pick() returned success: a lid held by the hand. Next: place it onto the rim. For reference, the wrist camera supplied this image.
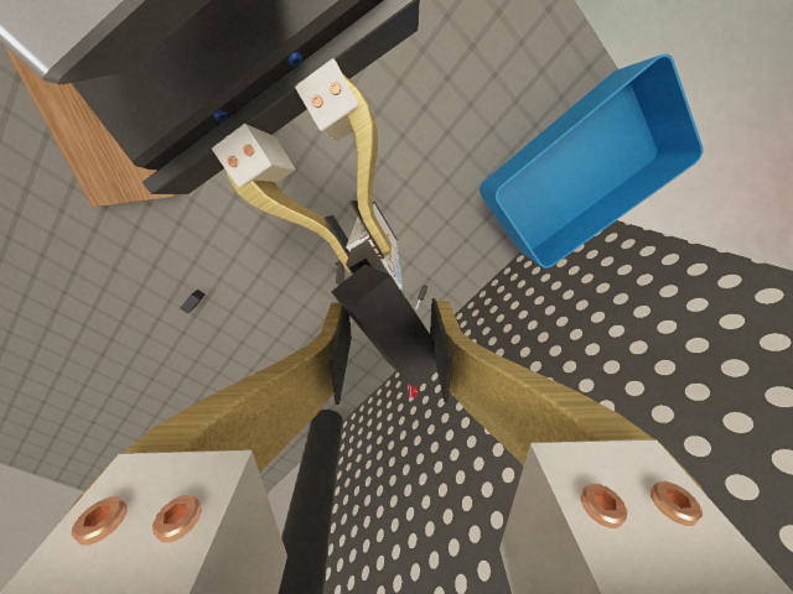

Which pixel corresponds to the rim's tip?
[374, 287]
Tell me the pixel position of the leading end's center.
[376, 315]
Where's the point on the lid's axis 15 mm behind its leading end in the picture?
[397, 331]
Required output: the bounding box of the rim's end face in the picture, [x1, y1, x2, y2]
[345, 253, 400, 317]
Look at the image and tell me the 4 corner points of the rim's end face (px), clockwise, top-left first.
[345, 264], [364, 253], [400, 308], [382, 317]
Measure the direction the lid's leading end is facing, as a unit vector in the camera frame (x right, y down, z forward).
[-0.44, -0.24, 0.86]
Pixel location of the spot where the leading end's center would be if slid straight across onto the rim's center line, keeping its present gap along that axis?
[371, 322]
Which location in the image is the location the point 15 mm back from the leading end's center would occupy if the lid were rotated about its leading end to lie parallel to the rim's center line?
[375, 342]
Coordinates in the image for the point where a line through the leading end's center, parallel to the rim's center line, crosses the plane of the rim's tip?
[378, 282]
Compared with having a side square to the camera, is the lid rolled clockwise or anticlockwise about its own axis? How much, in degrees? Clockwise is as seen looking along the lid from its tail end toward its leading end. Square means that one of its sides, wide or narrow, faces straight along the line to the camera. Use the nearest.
clockwise, 14 deg
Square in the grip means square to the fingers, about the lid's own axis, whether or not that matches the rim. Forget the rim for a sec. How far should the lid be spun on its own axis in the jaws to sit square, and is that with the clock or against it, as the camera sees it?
33 degrees with the clock
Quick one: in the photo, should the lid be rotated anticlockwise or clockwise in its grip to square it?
It should be rotated clockwise in its grip.
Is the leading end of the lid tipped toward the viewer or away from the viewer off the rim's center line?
away
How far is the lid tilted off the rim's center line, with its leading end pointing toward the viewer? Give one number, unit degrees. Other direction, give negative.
-13
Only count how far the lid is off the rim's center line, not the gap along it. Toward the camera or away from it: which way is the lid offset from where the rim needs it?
Toward
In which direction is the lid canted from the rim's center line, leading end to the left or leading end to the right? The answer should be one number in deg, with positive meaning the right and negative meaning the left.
-23
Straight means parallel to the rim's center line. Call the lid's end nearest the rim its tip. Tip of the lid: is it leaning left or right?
Left.
